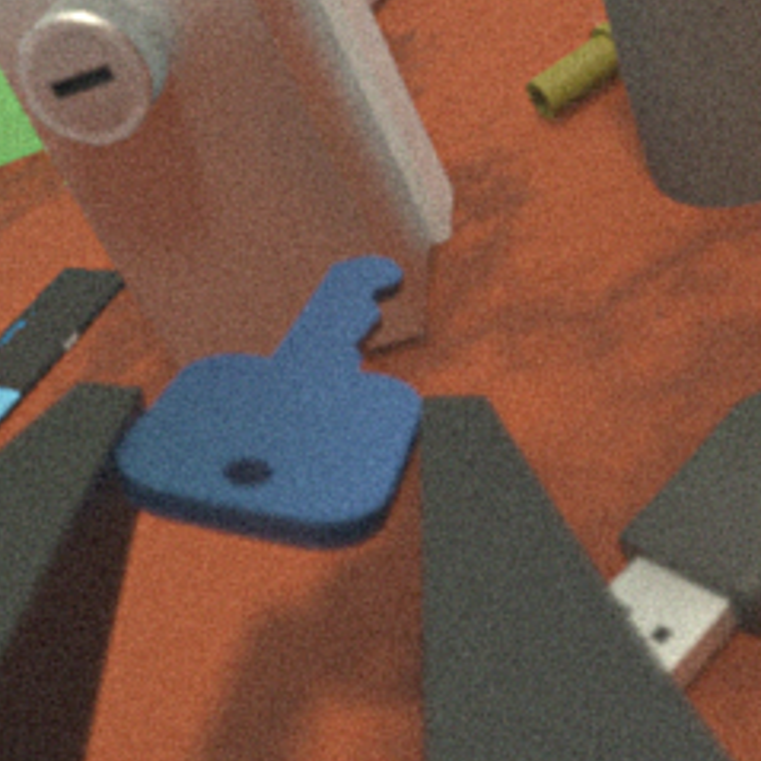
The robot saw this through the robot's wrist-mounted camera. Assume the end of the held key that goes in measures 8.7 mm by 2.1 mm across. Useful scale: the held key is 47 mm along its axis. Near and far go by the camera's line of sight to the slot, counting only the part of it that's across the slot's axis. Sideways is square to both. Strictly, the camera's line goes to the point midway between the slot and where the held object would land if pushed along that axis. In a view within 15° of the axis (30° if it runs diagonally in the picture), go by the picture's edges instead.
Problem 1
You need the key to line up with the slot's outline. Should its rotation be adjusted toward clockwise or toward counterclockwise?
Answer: It should be adjusted toward counterclockwise.
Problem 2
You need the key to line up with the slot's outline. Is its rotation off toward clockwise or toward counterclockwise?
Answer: It's off toward clockwise.
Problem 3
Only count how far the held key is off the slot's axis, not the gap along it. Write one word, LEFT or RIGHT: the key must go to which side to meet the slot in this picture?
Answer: LEFT
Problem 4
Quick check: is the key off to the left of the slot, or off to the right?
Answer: It's off to the right.
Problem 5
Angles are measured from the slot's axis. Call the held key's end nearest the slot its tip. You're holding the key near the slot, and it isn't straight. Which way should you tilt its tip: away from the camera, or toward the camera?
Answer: toward
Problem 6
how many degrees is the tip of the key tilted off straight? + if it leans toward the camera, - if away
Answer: -6°
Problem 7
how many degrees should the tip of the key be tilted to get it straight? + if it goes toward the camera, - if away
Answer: +6°
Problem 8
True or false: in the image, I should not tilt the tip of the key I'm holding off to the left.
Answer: False
